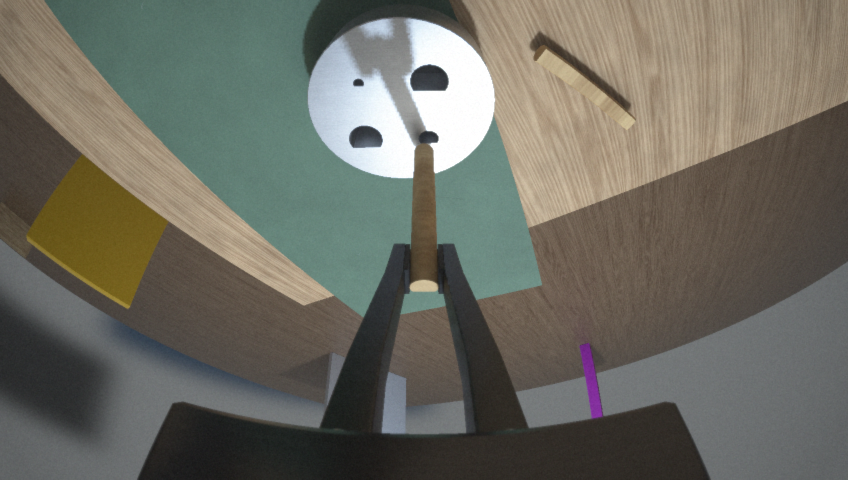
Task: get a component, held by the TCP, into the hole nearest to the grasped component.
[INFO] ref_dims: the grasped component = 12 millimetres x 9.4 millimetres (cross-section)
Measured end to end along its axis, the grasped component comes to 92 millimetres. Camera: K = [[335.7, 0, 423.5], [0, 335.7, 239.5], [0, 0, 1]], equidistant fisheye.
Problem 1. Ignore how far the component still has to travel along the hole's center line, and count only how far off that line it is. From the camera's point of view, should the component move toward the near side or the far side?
Toward the near side.
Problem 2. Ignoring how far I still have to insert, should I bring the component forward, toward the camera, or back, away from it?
I should bring it forward.
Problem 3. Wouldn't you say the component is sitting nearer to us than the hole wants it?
No
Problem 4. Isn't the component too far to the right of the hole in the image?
No
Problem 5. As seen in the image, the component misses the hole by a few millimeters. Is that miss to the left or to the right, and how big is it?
To the left, 3.0 mm
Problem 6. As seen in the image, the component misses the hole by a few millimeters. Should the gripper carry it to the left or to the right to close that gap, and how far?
To the right, 3.0 mm
